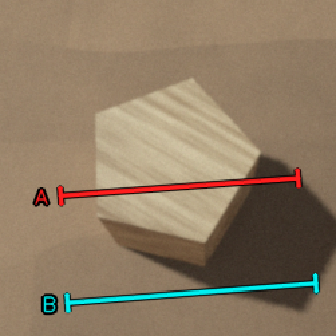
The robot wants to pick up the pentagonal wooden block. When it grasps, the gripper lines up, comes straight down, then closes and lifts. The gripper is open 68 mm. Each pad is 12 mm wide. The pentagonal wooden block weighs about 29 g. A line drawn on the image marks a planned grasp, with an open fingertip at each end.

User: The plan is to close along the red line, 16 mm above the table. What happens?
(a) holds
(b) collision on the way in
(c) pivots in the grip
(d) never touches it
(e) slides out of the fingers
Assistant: a
